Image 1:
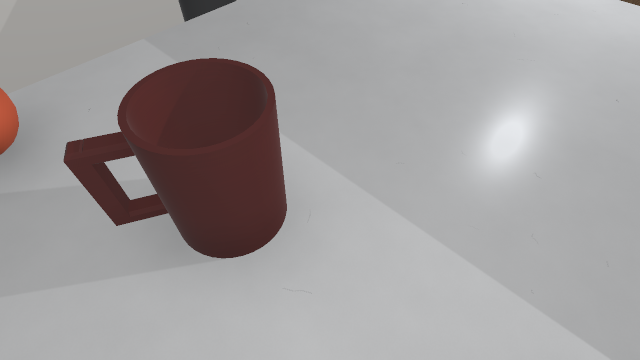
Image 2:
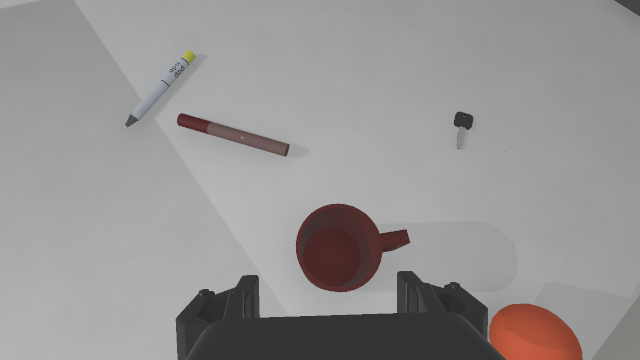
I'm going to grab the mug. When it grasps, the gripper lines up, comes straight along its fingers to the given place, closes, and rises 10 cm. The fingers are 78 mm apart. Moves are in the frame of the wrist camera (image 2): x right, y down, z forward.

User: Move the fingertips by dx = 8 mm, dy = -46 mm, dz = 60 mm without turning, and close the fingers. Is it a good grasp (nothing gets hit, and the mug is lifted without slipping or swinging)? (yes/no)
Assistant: no

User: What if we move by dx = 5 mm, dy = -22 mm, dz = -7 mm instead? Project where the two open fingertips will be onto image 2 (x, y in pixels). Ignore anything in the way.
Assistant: (266, 260) and (409, 257)

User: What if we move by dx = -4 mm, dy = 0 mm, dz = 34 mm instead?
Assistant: (264, 276) and (377, 273)
